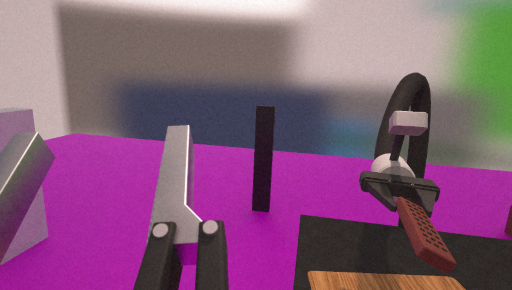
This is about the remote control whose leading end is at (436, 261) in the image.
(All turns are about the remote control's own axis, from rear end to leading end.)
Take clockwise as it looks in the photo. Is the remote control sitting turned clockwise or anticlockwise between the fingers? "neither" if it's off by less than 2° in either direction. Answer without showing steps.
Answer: clockwise
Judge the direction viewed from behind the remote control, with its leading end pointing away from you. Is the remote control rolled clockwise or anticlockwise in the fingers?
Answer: anticlockwise
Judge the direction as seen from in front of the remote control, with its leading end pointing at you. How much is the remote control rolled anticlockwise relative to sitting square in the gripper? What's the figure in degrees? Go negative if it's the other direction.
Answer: -21
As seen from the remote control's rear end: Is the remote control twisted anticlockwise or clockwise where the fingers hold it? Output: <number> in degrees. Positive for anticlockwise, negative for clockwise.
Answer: +21
